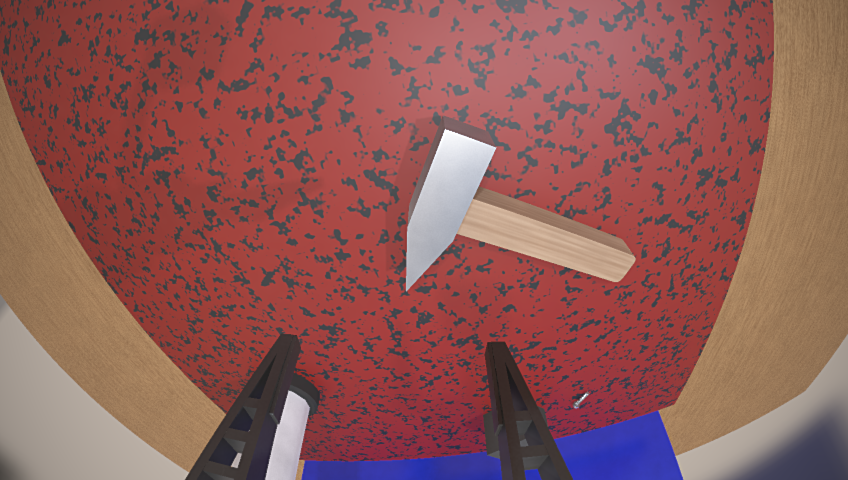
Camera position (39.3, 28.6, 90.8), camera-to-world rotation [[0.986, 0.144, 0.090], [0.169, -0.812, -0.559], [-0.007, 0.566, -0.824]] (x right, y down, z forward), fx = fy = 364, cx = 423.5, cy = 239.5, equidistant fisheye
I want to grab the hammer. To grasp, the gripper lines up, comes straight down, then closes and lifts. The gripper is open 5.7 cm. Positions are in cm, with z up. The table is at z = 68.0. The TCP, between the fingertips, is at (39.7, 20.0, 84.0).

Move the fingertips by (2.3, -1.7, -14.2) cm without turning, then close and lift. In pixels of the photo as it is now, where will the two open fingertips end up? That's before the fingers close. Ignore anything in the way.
(397, 190) and (484, 192)

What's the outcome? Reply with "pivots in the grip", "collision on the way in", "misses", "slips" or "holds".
holds

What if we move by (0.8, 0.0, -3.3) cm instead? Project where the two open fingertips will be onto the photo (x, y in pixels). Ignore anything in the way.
(341, 276) and (494, 279)

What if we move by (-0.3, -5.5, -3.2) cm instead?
(317, 360) and (437, 365)
